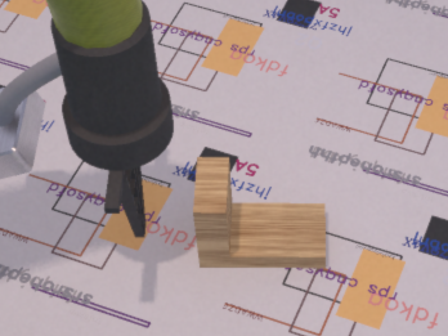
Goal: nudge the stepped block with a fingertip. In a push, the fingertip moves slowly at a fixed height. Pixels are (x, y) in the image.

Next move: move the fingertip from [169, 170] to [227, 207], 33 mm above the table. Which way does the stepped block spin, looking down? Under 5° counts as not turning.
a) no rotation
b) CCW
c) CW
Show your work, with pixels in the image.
In the image, it goes mostly right.
The center of mass is at [239, 222]. Projected to the push's height, it's at [239, 214].
The push's line passes through the center of mass.
Pushing right, through the center of mass, slides it with almost no turn.
Answer: a
